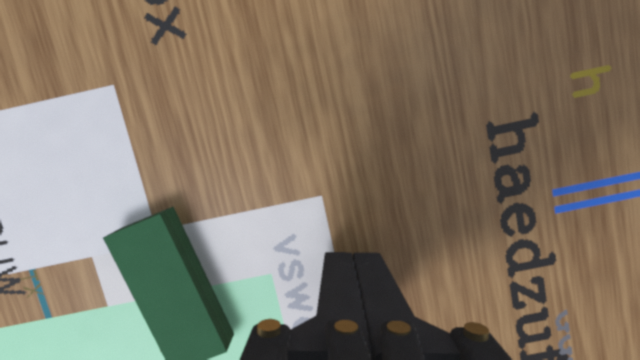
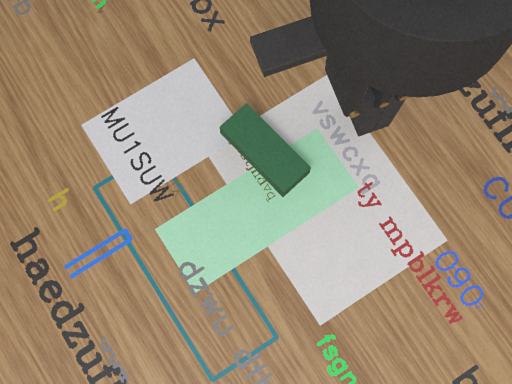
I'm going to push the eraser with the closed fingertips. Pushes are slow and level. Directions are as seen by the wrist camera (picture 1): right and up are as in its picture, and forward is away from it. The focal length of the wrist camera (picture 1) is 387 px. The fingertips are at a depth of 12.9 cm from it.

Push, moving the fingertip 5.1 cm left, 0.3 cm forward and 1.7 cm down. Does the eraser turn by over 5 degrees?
Yes

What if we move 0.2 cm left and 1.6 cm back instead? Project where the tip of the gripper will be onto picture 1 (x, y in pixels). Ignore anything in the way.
[349, 301]
